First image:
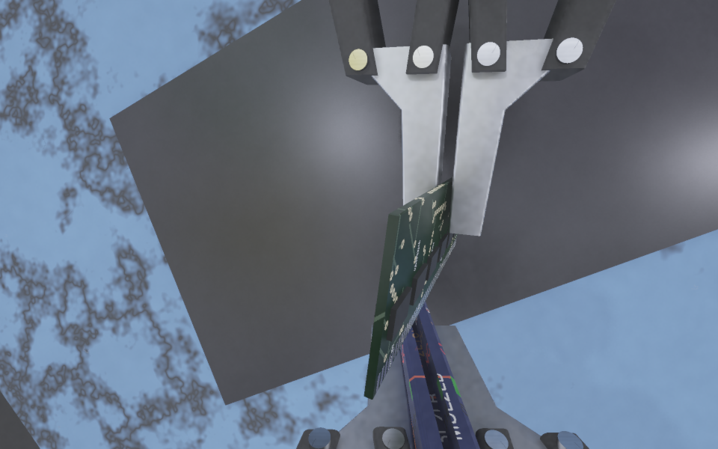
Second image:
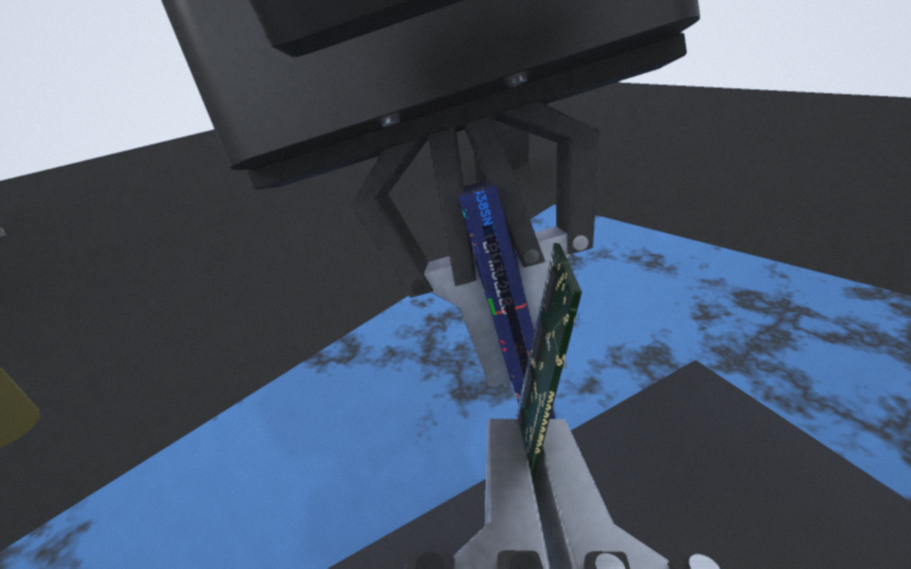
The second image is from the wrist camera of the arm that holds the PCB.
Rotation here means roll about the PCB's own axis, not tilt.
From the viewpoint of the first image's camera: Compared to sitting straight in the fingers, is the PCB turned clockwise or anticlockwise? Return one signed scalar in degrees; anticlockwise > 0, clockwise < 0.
-6
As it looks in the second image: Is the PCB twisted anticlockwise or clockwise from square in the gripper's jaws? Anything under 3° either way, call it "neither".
Clockwise
